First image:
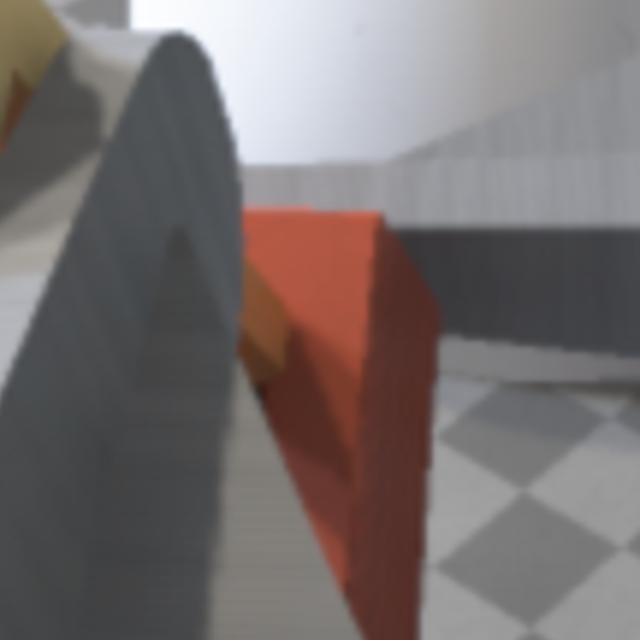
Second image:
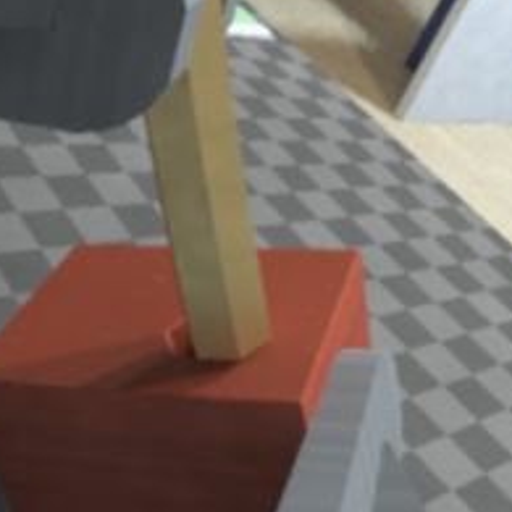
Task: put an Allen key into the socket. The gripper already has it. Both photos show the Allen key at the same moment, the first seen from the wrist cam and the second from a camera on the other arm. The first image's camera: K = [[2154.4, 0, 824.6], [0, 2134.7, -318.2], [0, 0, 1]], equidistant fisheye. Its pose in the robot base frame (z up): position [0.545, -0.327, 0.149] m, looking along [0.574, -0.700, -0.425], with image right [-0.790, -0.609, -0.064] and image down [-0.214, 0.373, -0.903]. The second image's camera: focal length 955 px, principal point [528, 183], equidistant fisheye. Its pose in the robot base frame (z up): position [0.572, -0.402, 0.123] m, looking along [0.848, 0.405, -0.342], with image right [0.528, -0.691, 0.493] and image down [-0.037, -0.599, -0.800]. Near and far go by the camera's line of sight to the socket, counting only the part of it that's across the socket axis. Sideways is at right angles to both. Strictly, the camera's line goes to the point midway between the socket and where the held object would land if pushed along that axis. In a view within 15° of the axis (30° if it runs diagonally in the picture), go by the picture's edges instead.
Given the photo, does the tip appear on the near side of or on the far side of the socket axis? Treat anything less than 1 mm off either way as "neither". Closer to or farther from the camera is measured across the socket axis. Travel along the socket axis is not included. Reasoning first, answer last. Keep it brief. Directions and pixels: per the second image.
The second image: tip at [230, 341], socket at [211, 331]
The first image: tip at [231, 339], socket at [199, 378]
Let g be the gap along the axis, d the offset away from the second image's camera, and s the offset to the right in the second image
s ≈ 1.3 mm
In the second image it looks -1.0 mm out along the axis: 0.85 g + 0.52 d - 0.01 s = -1.0
In the first image it looks -2.5 mm across the axis (down is positive): 0.89 d - 0.45 s = -2.5
Solving: g = 0.2 mm, d = -2.2 mm
Answer: near side
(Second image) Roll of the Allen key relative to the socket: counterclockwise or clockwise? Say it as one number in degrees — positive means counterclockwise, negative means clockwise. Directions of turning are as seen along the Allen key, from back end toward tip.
1
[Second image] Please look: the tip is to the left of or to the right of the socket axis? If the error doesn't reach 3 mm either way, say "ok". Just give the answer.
ok
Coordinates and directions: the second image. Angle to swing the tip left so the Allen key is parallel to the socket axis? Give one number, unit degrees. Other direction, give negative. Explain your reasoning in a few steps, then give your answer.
Tip at [230, 341]
10 mm back along its center line: [206, 221]
If it were straight, that would be at [208, 221]
The difference has a component of 1.8 px left
At about 14.11 px/mm, that's 1.8 / 14.11 = 0.1 mm
Its back end leans asin(0.1 / 10) = 1° that way, so its tip points right
Answer: 1
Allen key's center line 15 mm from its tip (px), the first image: [137, 238]
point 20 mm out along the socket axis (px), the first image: [57, 239]
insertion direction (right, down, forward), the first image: [0.03, 0.57, 0.82]
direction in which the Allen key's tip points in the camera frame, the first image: [0.03, 0.56, 0.83]
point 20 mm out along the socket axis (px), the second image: [168, 81]
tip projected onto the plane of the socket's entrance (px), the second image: [231, 343]
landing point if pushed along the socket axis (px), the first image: [232, 341]
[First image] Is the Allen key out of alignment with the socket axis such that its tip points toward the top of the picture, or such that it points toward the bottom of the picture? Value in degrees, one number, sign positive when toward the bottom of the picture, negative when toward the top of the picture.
-1
